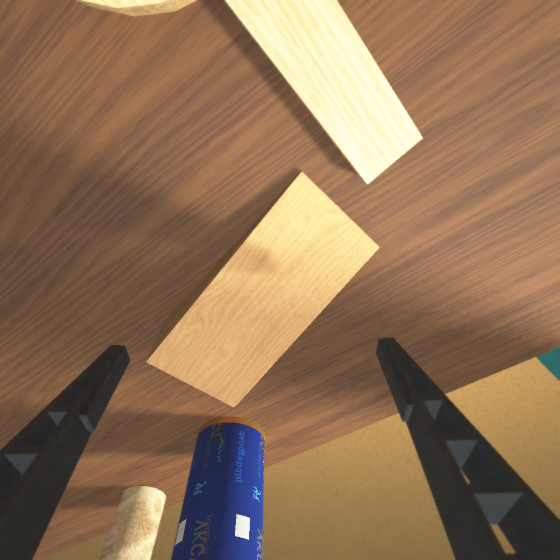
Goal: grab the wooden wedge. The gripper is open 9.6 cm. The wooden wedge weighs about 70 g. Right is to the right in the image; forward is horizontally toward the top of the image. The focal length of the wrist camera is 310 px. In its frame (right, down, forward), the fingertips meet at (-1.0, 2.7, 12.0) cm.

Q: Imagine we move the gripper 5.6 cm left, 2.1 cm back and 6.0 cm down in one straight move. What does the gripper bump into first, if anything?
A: The wooden wedge

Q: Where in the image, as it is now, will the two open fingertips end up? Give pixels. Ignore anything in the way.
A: (80, 304) and (245, 300)

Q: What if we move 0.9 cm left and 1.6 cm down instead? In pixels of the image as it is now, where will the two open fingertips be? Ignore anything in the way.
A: (122, 325) and (345, 319)

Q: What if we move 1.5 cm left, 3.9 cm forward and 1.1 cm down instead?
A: (67, 250) and (344, 242)

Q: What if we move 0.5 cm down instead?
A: (133, 343) and (373, 336)

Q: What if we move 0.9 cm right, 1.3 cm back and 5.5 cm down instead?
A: (190, 297) and (361, 293)

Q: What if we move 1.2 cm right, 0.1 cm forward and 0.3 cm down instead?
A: (160, 345) and (404, 338)
